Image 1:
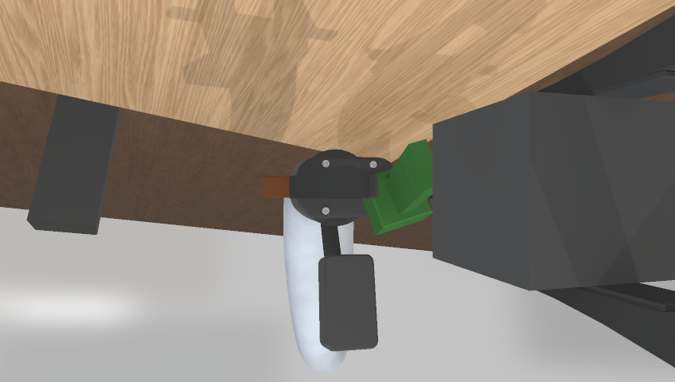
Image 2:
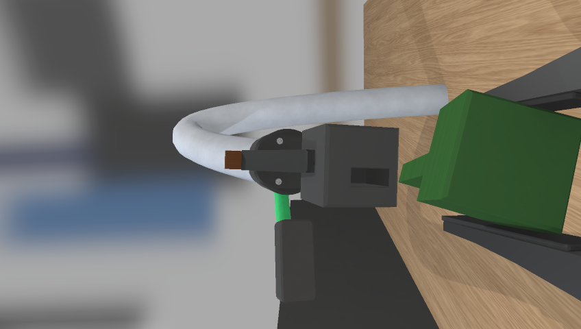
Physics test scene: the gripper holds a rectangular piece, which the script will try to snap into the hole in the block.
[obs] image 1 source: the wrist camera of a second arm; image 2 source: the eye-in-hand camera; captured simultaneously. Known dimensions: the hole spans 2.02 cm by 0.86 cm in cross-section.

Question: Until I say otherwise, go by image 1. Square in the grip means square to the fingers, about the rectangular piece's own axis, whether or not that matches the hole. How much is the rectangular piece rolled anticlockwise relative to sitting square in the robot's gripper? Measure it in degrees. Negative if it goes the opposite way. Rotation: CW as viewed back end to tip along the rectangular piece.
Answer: -14.6
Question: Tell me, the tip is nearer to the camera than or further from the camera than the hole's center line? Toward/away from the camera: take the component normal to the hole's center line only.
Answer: further
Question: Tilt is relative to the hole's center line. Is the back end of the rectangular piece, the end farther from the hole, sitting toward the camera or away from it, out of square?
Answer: Away from it
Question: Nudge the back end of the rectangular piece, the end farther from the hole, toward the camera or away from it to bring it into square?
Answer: Toward the camera
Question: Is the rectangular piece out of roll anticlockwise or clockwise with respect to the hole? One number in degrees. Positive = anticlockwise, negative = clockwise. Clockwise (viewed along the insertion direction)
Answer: -15.7
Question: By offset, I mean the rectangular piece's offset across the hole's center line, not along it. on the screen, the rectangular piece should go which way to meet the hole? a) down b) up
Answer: a
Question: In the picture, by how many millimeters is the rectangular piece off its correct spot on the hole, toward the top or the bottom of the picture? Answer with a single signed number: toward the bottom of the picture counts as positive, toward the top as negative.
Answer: -6.6 mm
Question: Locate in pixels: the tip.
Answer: (426, 163)
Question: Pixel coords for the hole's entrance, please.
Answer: (473, 178)
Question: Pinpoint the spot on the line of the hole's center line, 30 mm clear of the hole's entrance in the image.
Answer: (427, 180)
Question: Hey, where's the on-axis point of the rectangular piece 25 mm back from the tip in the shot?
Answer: (408, 183)
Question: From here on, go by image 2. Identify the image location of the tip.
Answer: (424, 180)
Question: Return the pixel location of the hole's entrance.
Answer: (370, 177)
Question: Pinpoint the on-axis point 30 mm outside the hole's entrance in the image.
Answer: (406, 181)
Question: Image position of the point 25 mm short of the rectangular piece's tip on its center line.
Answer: (451, 173)
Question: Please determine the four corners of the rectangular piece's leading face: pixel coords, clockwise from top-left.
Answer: (403, 164), (450, 177), (446, 196), (398, 182)
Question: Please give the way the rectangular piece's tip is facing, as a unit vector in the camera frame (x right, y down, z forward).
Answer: [0.05, 0.13, 0.99]
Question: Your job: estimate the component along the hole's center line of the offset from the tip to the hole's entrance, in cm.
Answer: 3.17
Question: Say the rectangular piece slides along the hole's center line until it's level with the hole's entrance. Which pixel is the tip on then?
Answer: (383, 176)
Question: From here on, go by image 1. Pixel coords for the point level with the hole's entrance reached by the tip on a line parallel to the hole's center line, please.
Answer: (475, 156)
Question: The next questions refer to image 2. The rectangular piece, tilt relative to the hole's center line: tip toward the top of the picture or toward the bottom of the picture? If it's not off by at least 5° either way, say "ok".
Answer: down
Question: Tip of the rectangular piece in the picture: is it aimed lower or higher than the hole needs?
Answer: lower
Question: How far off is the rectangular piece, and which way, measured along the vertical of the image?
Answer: 1.0 mm toward the top
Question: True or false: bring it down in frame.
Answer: True
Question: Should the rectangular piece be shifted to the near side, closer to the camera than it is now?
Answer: Yes
